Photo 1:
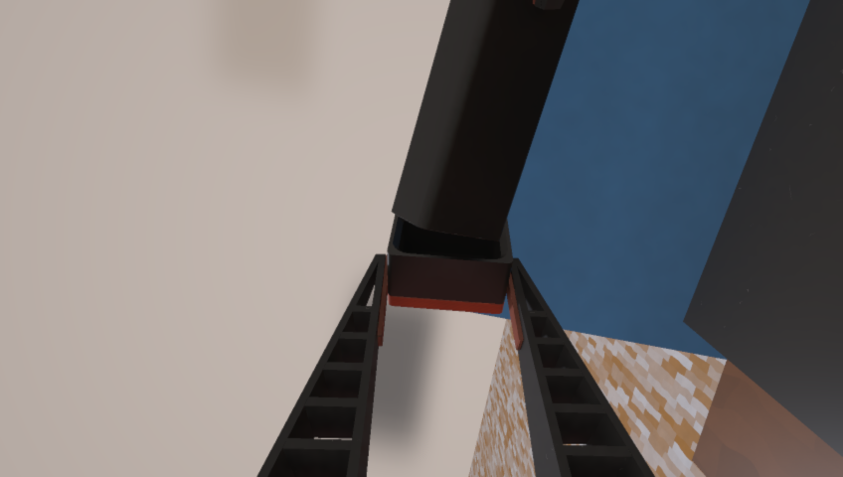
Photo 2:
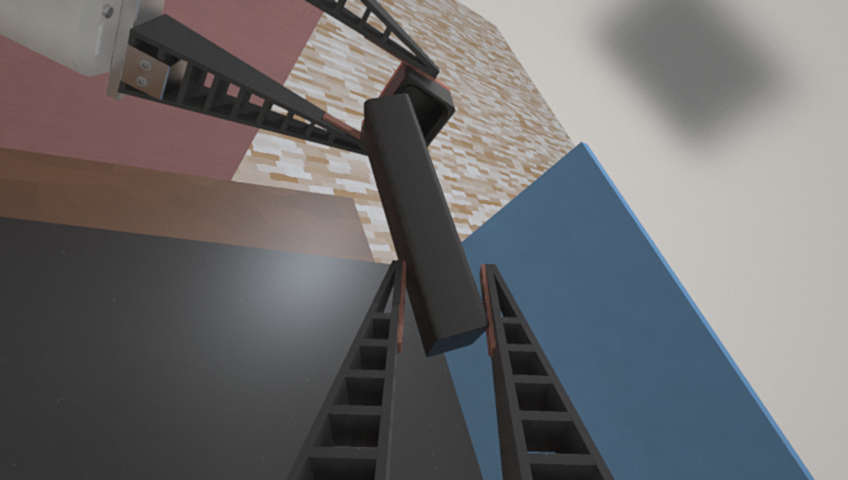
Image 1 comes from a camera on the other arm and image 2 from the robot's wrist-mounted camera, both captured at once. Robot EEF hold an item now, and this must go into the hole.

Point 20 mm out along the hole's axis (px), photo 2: (407, 149)
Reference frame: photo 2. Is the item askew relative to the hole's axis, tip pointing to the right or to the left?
Left
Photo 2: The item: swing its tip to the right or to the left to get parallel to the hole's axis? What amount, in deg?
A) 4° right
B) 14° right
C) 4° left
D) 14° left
B
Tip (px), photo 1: (446, 226)
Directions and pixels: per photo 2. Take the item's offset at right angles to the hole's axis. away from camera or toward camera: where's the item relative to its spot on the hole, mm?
toward camera, 8.6 mm
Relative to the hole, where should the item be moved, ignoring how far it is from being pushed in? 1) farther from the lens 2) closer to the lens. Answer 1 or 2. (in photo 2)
1
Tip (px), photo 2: (385, 122)
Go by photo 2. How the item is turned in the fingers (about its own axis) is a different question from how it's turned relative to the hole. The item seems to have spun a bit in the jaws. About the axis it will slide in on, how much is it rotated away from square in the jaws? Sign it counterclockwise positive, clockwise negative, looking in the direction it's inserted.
-4°
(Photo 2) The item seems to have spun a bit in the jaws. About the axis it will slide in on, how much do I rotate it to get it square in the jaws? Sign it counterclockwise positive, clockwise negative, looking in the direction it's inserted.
4°
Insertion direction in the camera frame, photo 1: [-0.04, 0.80, 0.61]
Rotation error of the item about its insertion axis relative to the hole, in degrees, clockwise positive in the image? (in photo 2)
-34
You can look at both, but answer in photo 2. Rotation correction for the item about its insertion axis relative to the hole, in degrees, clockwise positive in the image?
+34
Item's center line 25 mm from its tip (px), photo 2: (401, 170)
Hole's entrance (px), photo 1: (450, 233)
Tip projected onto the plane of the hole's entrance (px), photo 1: (443, 255)
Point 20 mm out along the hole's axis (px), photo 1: (455, 183)
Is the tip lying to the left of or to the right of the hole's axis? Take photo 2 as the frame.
Left
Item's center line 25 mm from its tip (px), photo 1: (470, 146)
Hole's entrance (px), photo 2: (406, 128)
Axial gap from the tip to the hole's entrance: 11.6 mm
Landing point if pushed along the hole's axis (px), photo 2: (385, 111)
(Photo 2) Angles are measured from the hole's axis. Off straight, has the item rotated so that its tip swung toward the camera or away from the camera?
Toward the camera
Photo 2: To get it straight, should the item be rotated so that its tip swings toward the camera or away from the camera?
Away from the camera
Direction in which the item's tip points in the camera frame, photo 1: [-0.28, 0.94, 0.19]
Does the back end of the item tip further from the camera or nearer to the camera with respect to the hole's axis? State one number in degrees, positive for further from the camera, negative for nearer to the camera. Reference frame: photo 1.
27
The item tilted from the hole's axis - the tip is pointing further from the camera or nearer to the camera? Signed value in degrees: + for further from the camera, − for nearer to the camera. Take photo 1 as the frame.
-27
